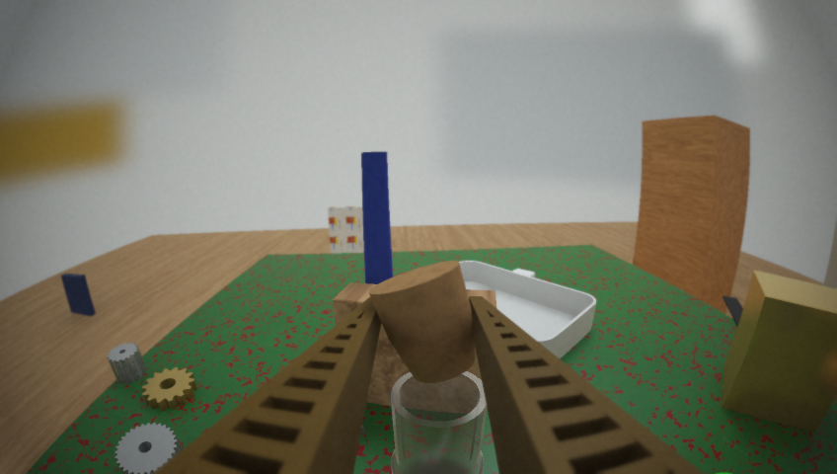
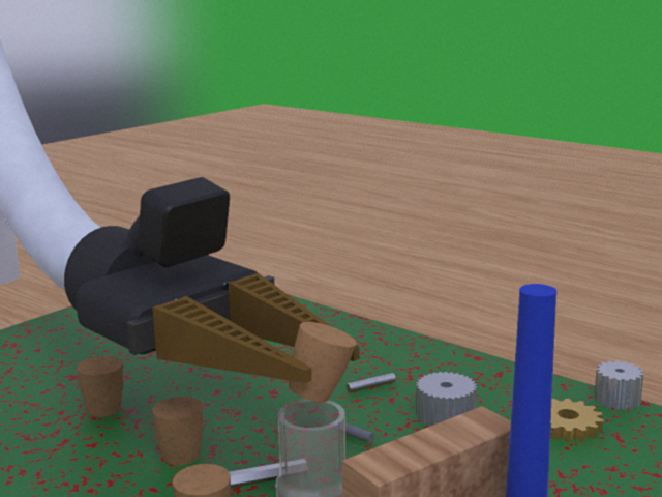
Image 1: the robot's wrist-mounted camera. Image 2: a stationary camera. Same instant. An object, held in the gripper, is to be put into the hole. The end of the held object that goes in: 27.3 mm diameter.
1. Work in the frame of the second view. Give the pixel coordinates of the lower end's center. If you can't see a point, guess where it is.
(308, 392)
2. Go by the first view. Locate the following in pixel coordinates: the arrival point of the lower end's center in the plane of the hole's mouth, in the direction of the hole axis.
(443, 393)
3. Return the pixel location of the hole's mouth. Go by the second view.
(311, 413)
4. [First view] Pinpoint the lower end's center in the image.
(444, 365)
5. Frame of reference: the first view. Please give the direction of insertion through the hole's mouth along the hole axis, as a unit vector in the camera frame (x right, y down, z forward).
[0.02, 0.97, 0.23]
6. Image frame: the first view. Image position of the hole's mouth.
(439, 393)
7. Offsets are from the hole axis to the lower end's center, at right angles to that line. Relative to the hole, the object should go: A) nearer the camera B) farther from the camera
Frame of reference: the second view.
B
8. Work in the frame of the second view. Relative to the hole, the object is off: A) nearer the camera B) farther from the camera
A
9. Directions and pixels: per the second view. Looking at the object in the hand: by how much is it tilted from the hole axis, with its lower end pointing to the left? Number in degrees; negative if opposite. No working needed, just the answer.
+19
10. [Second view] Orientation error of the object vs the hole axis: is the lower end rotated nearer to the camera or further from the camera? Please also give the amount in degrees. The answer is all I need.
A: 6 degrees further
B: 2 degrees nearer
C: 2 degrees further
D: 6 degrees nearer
D
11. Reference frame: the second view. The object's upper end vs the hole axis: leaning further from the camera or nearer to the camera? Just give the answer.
Further
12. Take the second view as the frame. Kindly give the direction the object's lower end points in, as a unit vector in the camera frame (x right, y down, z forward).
[-0.31, 0.93, 0.19]
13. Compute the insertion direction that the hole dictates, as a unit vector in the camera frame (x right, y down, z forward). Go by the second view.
[0.02, 0.95, 0.30]
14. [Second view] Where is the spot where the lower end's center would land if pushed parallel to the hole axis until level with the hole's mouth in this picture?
(309, 414)
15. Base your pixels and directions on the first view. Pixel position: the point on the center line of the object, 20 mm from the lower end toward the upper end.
(425, 310)
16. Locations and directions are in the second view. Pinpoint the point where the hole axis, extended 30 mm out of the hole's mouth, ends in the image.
(310, 358)
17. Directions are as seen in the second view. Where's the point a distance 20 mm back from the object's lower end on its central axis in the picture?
(321, 355)
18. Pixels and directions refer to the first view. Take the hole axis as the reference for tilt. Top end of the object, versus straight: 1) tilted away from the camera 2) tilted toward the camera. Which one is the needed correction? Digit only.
2
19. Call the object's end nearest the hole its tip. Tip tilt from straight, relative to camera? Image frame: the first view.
9° toward the camera.
